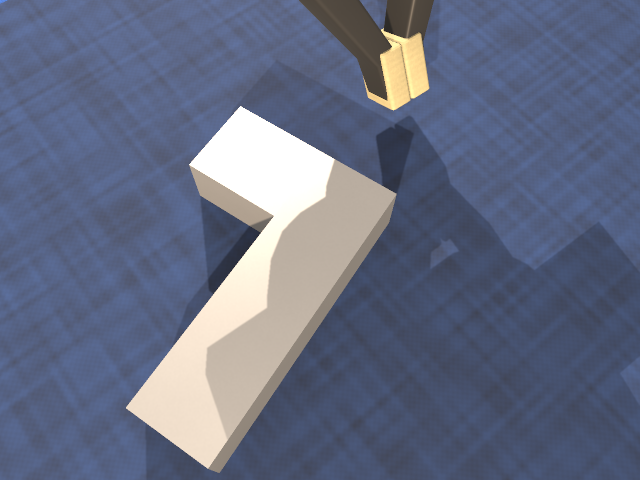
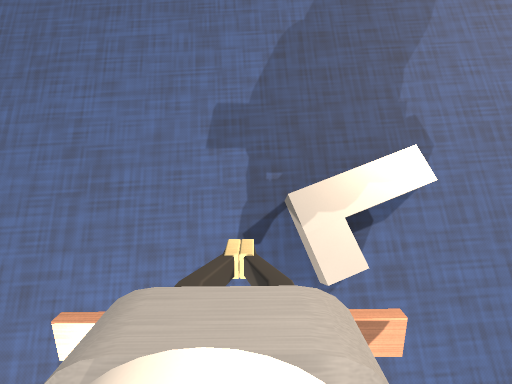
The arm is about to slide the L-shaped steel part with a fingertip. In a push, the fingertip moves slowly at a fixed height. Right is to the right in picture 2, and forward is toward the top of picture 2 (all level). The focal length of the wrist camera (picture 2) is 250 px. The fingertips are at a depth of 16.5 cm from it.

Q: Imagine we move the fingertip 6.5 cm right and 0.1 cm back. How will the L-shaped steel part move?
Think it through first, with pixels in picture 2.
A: The push goes from (241, 250) to (339, 251).
In picture 2, it goes mostly right.
The center of mass is at (351, 205).
The push's line passes below the center of mass.
Pushing right, below the center of mass, turns it counterclockwise.
Answer: It slides, and turns counterclockwise by about 20° (seen from above).
